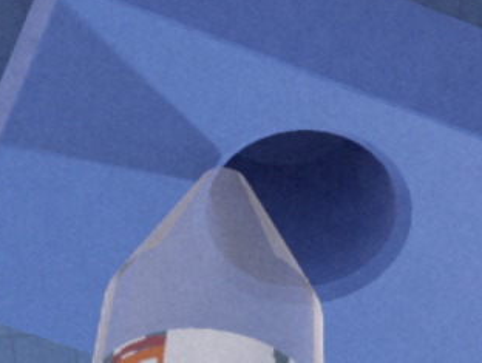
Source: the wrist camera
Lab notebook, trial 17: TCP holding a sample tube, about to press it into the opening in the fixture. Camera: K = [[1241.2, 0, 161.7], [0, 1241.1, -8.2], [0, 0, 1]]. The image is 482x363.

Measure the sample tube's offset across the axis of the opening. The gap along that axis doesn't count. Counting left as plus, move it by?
-8 mm
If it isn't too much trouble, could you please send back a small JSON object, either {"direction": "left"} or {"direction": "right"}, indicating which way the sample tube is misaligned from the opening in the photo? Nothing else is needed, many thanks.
{"direction": "left"}
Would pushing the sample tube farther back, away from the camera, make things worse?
No
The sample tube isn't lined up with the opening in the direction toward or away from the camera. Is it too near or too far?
Too near
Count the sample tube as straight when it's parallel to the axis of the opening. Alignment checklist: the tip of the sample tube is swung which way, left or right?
right
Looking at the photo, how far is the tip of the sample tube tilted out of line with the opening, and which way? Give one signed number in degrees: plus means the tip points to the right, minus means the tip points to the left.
5.7°
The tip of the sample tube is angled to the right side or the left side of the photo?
It is angled to the right side.
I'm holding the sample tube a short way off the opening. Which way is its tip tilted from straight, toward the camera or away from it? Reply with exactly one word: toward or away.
toward
